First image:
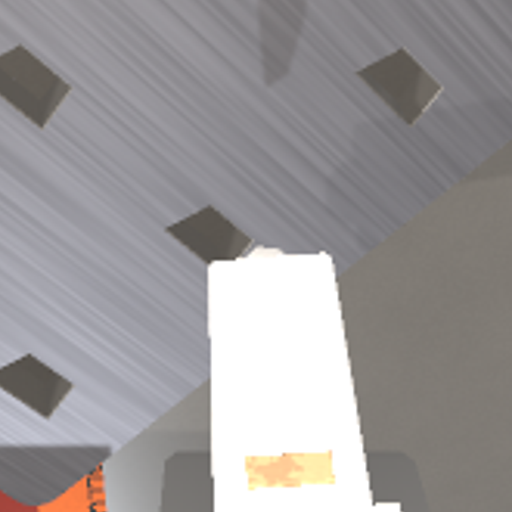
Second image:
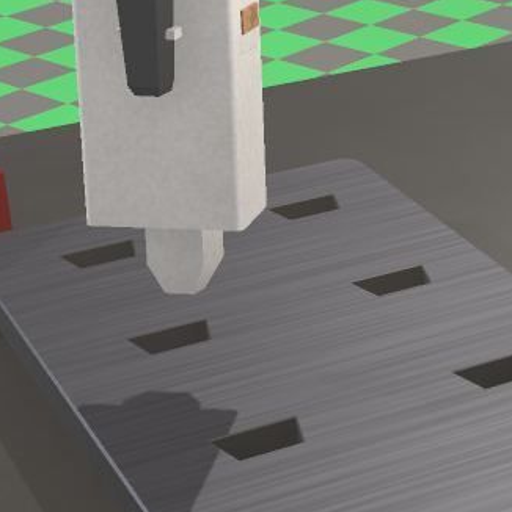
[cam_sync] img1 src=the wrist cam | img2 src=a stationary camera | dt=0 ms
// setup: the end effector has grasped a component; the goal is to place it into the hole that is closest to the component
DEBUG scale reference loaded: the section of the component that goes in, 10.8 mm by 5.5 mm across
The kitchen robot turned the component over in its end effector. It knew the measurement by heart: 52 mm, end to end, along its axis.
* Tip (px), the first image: [269, 263]
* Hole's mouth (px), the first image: [213, 238]
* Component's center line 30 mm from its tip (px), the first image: [288, 471]
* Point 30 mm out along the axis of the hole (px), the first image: [259, 419]
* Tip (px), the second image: [182, 290]
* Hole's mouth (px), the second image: [174, 337]
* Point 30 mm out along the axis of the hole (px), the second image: [152, 147]
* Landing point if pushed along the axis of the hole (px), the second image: [189, 356]
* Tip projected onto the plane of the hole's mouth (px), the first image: [252, 208]
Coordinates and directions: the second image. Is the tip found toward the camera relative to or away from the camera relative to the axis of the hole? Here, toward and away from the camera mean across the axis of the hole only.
Toward
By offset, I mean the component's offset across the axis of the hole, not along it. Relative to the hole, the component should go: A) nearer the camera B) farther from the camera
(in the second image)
B
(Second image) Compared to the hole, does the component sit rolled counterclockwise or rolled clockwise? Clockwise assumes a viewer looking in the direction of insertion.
Clockwise
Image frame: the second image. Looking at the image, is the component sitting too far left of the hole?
No
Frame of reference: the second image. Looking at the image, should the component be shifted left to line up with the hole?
Yes
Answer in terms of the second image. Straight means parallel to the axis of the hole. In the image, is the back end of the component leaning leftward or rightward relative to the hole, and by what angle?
Rightward, 3°
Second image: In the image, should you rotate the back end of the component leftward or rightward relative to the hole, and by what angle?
Leftward, 3°
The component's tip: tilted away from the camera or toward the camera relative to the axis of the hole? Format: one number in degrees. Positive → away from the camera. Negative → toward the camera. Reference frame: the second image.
-8
